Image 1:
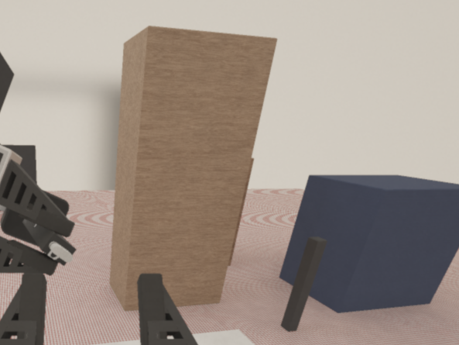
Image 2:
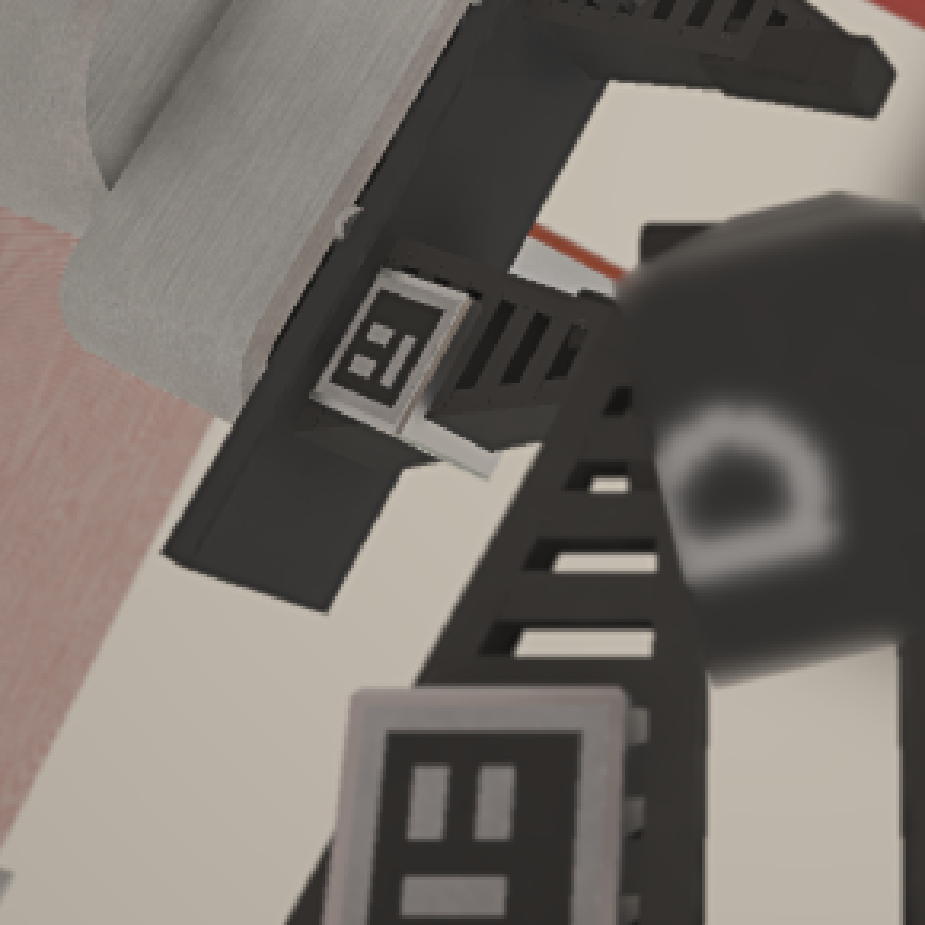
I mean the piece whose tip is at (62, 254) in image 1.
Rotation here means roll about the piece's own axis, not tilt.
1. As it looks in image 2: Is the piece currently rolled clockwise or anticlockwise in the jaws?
Anticlockwise
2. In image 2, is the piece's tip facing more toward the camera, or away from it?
Away
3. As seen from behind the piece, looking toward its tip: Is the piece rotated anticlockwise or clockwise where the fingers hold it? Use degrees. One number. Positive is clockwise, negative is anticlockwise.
-14
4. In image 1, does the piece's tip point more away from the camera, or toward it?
Toward
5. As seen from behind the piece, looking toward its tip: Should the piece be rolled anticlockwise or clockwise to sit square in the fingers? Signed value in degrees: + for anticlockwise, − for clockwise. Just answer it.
-14
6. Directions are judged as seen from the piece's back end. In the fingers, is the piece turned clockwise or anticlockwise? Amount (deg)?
Anticlockwise, 14°
